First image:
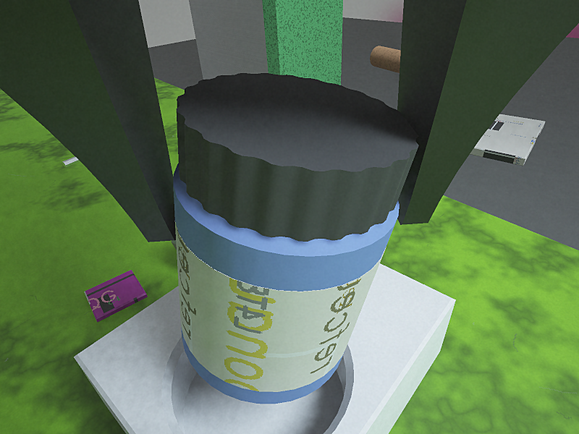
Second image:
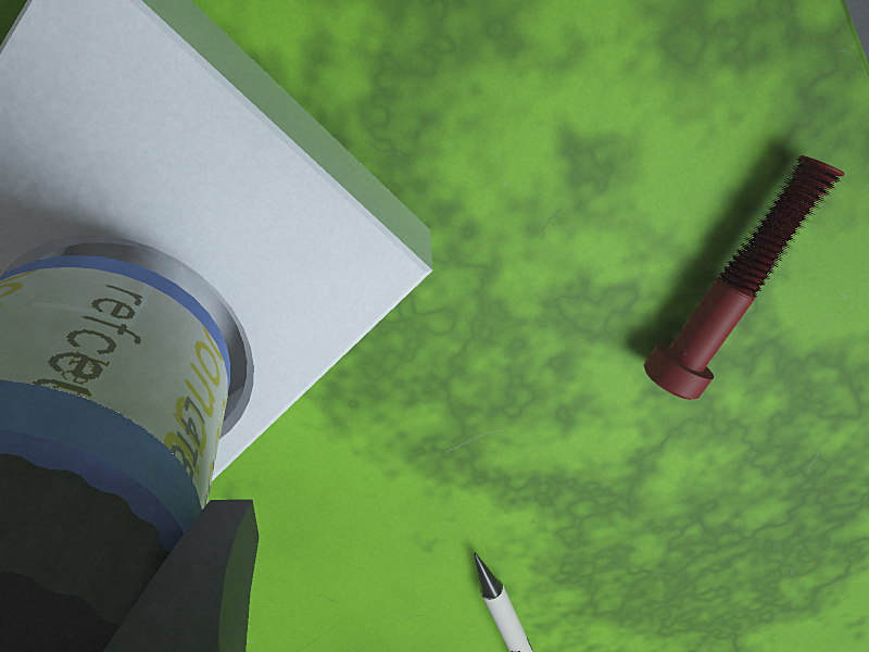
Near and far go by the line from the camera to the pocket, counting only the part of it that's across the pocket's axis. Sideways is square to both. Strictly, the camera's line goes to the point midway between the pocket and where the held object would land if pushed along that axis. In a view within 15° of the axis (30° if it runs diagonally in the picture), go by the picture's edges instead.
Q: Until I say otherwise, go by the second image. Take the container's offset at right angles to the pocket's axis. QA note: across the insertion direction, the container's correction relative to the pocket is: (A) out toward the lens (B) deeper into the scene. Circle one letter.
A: B
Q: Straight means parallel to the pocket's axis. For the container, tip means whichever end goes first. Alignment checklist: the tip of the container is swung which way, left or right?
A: left
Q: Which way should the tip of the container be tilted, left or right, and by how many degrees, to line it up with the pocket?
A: Right, 9 degrees
